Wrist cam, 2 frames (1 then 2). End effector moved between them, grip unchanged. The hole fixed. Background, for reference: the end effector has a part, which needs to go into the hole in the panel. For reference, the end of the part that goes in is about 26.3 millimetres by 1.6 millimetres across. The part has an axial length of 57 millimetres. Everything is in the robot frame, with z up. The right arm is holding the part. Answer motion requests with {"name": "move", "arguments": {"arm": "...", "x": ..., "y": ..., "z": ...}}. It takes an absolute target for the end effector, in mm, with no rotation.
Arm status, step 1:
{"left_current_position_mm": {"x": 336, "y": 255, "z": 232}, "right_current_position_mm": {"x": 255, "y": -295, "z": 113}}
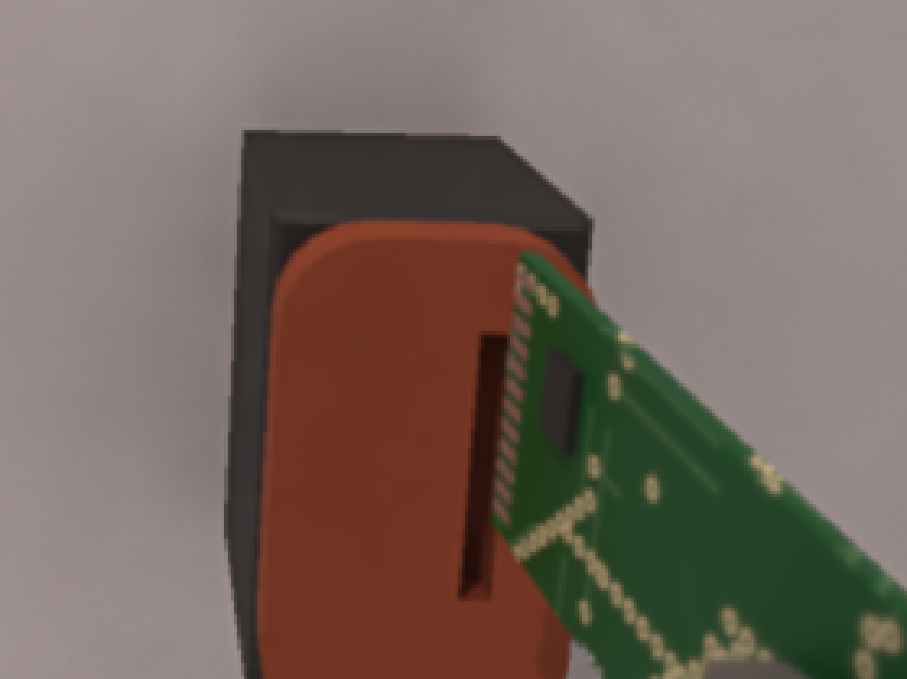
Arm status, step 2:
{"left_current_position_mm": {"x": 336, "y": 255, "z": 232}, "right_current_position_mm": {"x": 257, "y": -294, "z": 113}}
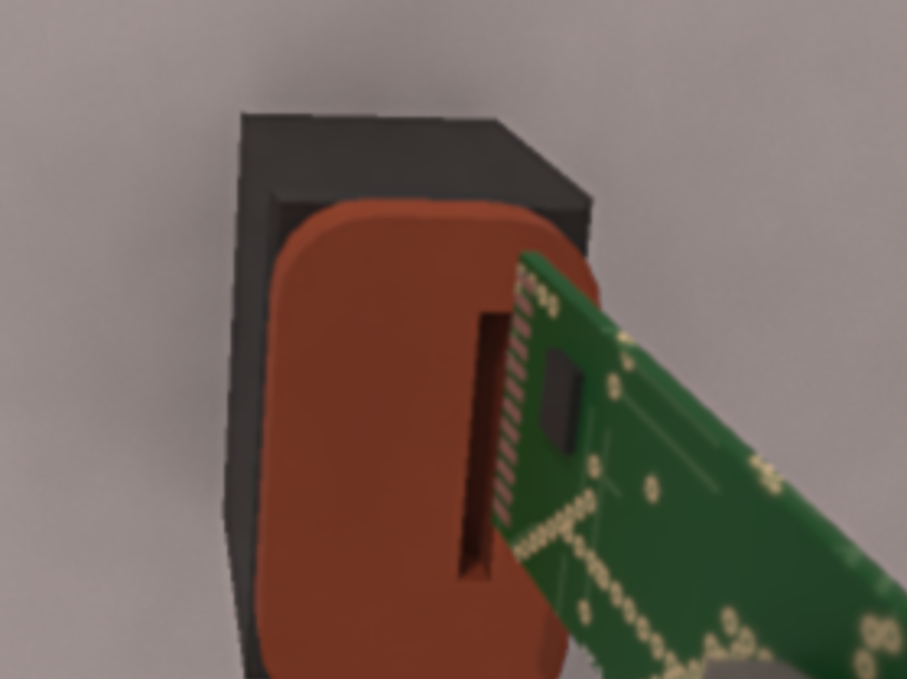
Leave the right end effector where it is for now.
{"name": "move", "arguments": {"arm": "right", "x": 257, "y": -294, "z": 113}}
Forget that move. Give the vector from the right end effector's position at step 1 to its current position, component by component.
{"x": 2, "y": 1, "z": 0}
